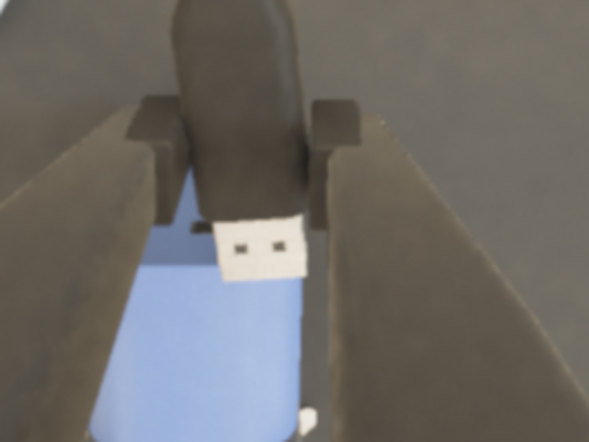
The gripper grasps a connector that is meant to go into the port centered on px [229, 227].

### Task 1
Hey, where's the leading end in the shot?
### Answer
[264, 269]

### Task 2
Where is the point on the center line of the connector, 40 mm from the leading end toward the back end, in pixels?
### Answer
[232, 19]

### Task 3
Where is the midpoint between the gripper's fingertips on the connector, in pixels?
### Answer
[250, 135]

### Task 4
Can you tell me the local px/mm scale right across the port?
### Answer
6.0

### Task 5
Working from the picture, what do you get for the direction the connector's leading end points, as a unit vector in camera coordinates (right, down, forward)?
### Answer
[0.09, 0.89, 0.45]

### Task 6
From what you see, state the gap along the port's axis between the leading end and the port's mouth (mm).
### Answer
4.9 mm

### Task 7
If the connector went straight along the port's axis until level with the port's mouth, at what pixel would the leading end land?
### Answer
[264, 300]

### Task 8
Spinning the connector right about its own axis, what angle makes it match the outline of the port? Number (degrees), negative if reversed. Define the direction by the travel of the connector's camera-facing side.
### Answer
3.5

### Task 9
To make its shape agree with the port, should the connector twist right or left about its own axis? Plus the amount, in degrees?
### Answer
right, 3.5°

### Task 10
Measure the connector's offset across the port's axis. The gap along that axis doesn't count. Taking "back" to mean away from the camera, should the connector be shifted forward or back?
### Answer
back

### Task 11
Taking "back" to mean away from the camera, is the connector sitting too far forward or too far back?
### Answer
too far forward

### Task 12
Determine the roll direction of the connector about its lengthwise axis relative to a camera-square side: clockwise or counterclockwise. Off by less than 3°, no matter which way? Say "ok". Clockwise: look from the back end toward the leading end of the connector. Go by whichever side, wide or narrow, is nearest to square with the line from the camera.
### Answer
clockwise

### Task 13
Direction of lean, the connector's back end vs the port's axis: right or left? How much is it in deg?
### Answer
left, 6.8°

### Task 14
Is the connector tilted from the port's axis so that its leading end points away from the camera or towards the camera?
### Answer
away

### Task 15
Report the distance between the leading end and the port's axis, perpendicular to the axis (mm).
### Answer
25.0 mm
